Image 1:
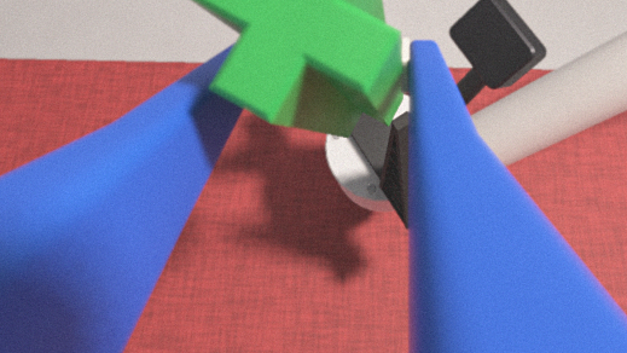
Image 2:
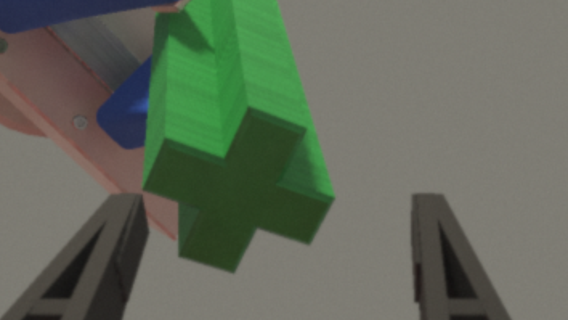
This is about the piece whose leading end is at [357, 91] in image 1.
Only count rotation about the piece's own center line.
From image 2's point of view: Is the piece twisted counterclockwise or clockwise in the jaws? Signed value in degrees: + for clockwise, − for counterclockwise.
-28

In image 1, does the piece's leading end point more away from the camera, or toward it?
Away

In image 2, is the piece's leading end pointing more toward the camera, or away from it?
Toward
